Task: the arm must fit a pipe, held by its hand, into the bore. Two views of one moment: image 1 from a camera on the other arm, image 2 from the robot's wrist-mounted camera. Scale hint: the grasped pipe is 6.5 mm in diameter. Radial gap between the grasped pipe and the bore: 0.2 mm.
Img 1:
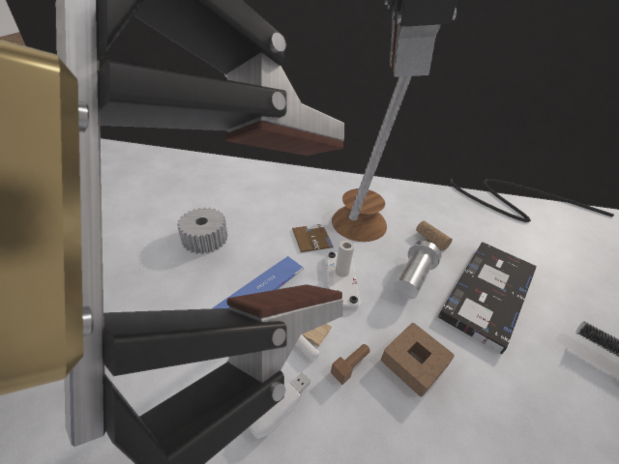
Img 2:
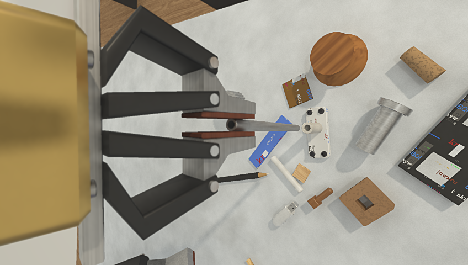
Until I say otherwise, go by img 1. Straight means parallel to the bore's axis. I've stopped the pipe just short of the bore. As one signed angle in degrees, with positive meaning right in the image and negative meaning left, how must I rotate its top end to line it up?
-8°
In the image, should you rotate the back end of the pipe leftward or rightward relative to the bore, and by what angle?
Leftward, 8°
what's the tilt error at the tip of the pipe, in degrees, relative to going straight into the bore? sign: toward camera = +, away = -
+2°
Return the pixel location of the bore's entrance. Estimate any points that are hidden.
[346, 245]
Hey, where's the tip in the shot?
[353, 217]
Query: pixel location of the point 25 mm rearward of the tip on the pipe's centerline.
[363, 190]
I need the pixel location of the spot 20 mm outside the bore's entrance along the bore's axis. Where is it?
[350, 226]
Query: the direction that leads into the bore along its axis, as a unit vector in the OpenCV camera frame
[-0.06, 0.75, 0.66]
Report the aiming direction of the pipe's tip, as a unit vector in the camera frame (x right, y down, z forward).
[-0.20, 0.74, 0.64]
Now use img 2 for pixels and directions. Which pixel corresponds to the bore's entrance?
[307, 127]
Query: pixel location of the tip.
[296, 128]
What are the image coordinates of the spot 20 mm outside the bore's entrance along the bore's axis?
[299, 127]
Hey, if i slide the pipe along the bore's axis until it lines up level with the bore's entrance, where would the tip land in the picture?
[307, 128]
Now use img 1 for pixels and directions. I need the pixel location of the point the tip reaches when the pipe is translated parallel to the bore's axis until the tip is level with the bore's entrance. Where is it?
[348, 245]
